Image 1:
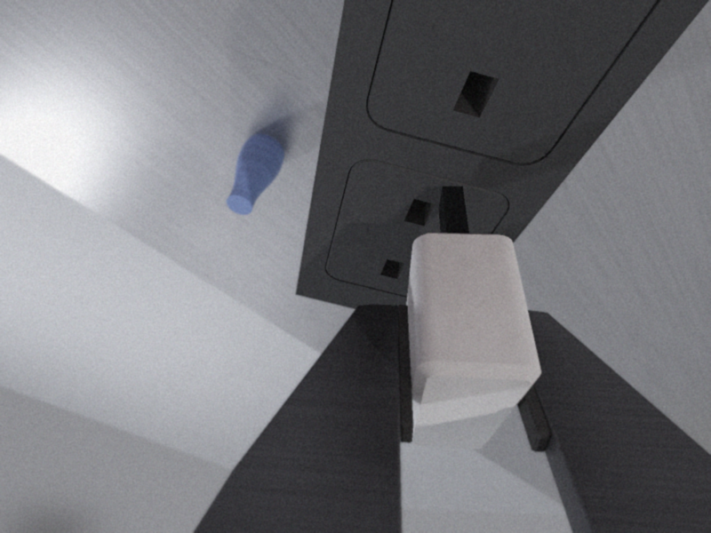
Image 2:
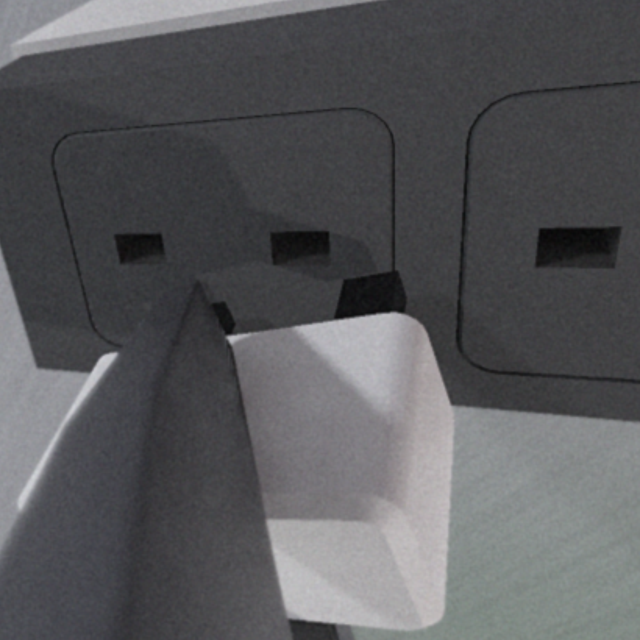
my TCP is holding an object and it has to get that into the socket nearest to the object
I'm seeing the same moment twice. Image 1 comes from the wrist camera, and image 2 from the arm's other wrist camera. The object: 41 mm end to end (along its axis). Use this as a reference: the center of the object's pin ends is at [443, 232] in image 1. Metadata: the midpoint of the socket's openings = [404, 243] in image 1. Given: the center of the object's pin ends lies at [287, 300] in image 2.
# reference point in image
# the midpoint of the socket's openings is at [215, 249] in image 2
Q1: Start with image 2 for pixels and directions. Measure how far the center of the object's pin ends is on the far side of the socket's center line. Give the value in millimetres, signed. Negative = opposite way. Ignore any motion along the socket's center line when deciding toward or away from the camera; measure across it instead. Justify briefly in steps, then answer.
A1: Image 2: leading end at [287, 300], socket at [215, 249]
Image 1: leading end at [443, 232], socket at [404, 243]
Let g be the gap along the axis, d the offset away from image 2's camera, and s the offset to the right in image 2
s ≈ 11.3 mm
In image 2 it looks 1.5 mm out along the axis: 0.53 g + 0.84 d - 0.09 s = 1.5
In image 1 it looks 8.3 mm across the axis (right is positive): 0.76 d + 0.65 s = 8.3
Solving: g = 2.8 mm, d = 1.3 mm
Answer: 1.3
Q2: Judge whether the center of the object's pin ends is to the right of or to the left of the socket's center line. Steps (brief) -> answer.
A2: Leading end at [287, 300], socket at [215, 249]
Gap along the axis ≈ 2.6 mm
Pushed straight in, it lands at [291, 290]
Its miss has a component of 85.9 px right
Scale that way ≈ 7.62 px/mm
Offset = 85.9 / 7.62 = 11.3 mm
Answer: Right
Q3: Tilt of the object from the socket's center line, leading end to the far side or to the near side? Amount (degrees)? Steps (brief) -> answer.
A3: Leading end at [287, 300]
20 mm back along its center line: [252, 406]
If it were straight, that would be at [251, 395]
The difference has a component of 10.4 px to the far side
At about 6.78 px/mm, that's 10.4 / 6.78 = 1.5 mm
Its rear end leans asin(1.5 / 20) = 4° that way, so its leading end points to the near side
Answer: Near side, 4°
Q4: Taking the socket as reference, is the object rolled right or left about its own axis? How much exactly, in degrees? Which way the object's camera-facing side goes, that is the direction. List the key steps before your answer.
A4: Across its leading end, its midline runs from [190, 317] to [403, 281]
Matched to the socket, that would run from [183, 297] to [407, 304]
So it's rolled about 14° left
Answer: Left, 14°
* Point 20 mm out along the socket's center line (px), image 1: [397, 311]
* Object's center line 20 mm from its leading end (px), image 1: [449, 308]
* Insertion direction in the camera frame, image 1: [0.16, -0.77, 0.62]
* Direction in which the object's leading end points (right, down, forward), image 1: [0.08, -0.79, 0.61]
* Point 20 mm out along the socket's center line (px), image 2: [169, 330]
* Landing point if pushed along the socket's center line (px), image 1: [443, 224]
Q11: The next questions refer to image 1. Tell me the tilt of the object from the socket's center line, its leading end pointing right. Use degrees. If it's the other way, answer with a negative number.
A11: -4
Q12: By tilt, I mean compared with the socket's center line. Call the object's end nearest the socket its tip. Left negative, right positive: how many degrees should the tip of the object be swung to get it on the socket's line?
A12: 4°
